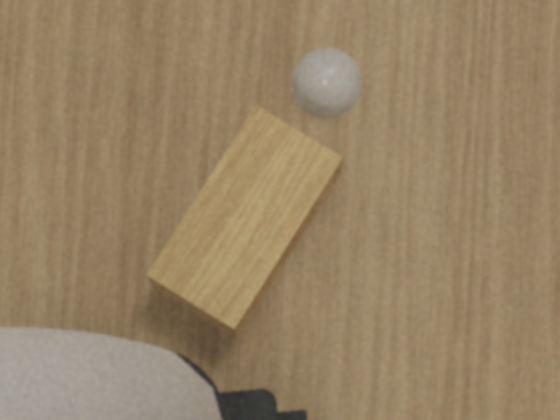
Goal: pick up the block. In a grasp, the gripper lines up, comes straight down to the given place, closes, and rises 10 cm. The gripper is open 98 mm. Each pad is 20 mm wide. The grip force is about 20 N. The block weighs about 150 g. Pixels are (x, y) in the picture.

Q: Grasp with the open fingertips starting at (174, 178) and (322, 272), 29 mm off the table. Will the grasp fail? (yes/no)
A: no
